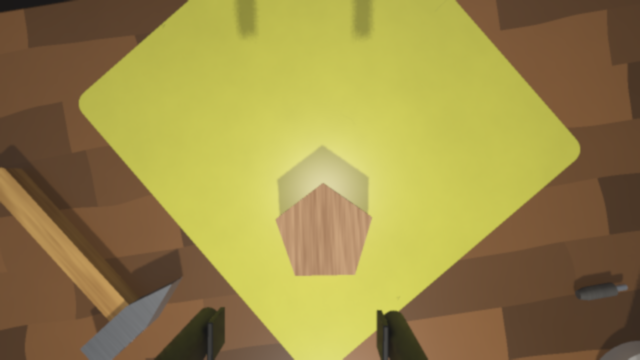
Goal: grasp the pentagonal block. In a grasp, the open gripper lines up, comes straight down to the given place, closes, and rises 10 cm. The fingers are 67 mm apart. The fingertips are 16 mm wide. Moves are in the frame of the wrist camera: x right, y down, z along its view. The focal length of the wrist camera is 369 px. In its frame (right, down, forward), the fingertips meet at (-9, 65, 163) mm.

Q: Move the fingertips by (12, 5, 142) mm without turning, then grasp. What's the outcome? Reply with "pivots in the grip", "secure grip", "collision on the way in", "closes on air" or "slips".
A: secure grip

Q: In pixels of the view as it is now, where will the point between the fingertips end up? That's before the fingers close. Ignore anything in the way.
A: (323, 264)

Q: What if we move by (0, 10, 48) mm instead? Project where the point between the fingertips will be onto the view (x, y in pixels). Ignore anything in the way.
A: (305, 311)

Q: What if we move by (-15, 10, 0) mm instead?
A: (266, 349)

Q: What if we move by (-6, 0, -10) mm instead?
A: (285, 335)

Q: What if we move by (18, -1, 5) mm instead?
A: (339, 319)

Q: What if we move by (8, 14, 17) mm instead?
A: (318, 340)

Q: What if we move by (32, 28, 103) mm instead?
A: (352, 308)

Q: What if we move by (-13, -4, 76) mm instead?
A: (286, 274)

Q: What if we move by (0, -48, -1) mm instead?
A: (300, 218)
